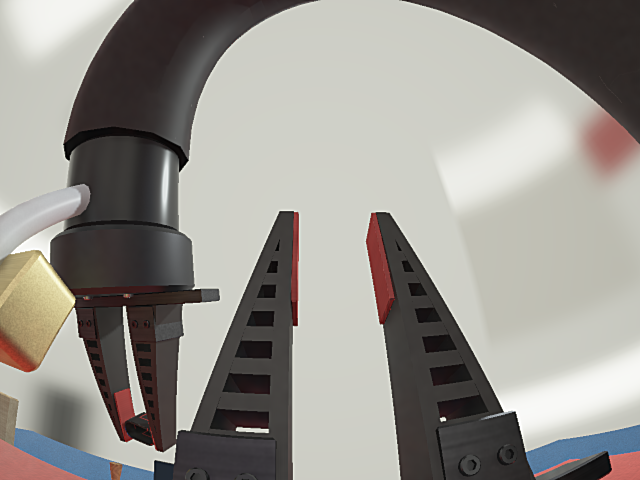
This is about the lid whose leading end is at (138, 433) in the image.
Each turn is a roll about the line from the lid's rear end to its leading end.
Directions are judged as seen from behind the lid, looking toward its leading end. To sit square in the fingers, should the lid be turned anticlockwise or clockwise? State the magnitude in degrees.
9° clockwise
